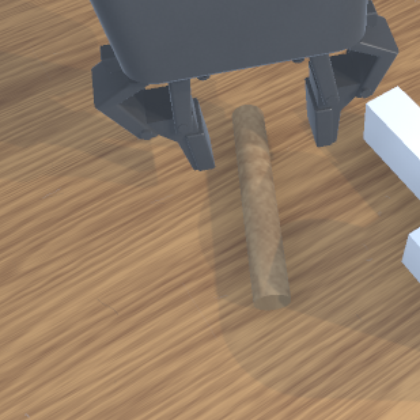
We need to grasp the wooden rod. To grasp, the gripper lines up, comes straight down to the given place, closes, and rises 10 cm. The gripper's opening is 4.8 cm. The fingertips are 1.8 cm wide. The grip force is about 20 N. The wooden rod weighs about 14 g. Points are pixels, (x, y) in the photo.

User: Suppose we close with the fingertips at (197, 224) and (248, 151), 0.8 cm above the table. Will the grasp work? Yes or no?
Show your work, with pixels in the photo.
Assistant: Way in: a finger hits the wooden rod at (250, 141).
Answer: No
